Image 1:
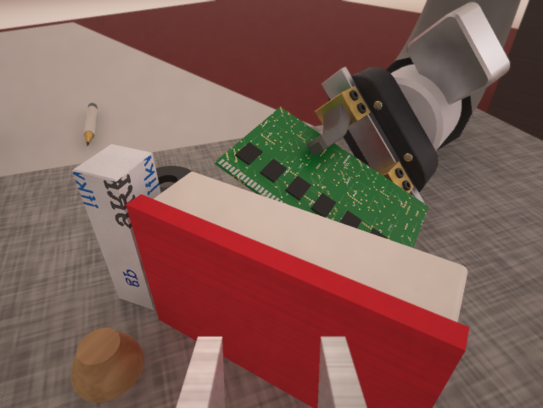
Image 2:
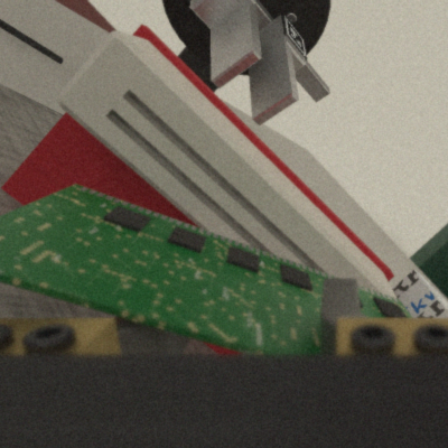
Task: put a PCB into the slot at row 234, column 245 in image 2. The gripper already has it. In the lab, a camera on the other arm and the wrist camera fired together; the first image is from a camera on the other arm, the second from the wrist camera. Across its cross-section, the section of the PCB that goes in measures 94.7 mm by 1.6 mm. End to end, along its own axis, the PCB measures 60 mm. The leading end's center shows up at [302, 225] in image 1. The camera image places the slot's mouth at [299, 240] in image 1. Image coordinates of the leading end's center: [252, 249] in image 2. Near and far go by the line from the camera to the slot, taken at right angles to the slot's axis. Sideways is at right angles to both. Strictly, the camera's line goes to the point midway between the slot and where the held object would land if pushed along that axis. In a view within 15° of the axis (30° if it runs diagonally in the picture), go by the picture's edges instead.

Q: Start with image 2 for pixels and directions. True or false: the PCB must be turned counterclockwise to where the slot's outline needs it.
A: False
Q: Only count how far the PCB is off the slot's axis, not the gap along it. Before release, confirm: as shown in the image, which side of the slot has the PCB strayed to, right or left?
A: Right
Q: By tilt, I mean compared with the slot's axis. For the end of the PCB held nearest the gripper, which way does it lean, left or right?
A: right
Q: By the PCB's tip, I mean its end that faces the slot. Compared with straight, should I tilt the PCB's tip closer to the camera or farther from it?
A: Closer to the camera.
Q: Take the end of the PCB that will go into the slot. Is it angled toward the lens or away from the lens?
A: Away from the lens
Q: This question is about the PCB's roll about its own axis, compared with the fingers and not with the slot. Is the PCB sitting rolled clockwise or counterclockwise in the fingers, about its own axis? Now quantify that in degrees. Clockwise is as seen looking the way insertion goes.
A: 24° clockwise
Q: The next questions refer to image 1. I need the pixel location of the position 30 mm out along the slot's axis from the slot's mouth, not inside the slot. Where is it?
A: [328, 202]
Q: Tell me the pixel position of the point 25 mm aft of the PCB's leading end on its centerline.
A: [325, 192]
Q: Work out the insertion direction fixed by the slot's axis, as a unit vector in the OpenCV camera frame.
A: [-0.50, 0.52, -0.69]
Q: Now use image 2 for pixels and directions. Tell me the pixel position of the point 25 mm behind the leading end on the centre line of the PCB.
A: [251, 279]
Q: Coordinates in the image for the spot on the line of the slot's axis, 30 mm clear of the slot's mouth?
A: [236, 271]
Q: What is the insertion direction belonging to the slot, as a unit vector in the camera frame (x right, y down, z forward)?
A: [-0.12, -0.36, 0.93]
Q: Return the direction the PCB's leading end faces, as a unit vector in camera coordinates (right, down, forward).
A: [-0.17, -0.32, 0.93]
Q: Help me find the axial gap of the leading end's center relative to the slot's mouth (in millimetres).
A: 9
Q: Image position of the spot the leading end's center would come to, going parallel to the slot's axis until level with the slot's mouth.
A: [253, 240]
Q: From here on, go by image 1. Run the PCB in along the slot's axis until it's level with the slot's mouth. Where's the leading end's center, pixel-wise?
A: [292, 237]
